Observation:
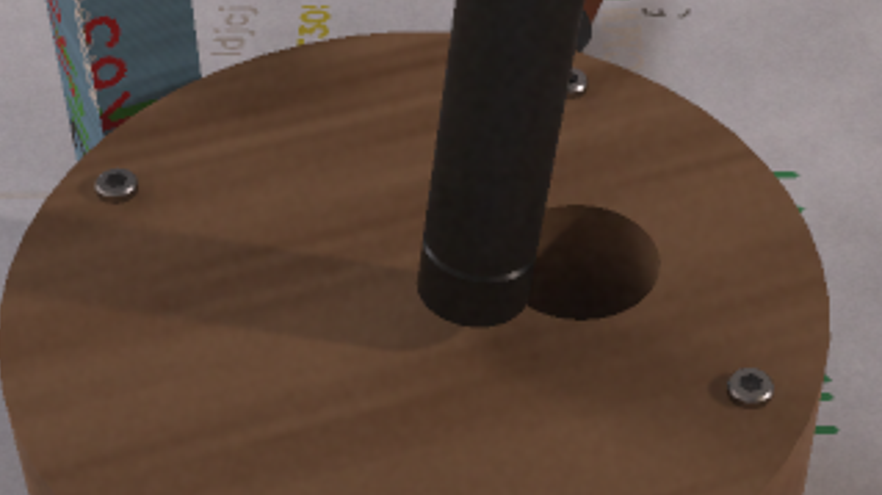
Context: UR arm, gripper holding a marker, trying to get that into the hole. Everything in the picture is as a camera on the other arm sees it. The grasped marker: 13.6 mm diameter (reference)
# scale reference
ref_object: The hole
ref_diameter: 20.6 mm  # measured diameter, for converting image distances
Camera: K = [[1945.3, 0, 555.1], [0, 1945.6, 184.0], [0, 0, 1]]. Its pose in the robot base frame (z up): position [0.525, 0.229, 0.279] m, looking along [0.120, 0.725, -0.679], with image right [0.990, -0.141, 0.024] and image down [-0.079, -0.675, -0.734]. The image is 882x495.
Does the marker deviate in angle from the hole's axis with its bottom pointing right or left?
Left
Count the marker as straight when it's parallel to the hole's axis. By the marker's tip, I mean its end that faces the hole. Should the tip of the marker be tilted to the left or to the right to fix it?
The tip should be tilted to the right.
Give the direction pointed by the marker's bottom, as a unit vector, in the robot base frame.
[-0.13, -0.03, -0.99]
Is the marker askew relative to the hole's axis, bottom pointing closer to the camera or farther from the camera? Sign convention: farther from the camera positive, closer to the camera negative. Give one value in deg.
-3
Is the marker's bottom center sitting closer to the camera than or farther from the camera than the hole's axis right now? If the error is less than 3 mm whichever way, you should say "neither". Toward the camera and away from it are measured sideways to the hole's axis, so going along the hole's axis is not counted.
Closer
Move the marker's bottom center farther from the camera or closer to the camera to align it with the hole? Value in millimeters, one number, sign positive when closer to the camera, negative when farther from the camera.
-10.4
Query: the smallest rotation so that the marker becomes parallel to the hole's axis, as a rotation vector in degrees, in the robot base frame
[2, -7, 0]
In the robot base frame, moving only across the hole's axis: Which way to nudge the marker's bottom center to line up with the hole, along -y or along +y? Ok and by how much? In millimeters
+y, 8.4 mm
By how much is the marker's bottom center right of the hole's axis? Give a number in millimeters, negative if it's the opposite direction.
-13.1
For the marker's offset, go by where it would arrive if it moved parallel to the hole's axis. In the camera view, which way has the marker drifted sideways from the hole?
To the left
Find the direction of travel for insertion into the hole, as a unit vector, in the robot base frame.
[0.00, 0.00, -1.00]
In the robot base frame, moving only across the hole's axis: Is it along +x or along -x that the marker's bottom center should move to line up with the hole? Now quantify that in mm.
+x, 14.4 mm
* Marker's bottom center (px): (472, 293)
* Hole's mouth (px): (578, 260)
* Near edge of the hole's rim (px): (579, 320)
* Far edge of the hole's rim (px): (578, 204)
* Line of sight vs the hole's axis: 45 degrees
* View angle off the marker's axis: 47 degrees
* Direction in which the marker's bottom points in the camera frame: [-0.14, 0.76, 0.63]
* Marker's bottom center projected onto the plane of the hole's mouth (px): (472, 319)
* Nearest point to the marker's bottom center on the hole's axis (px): (580, 235)
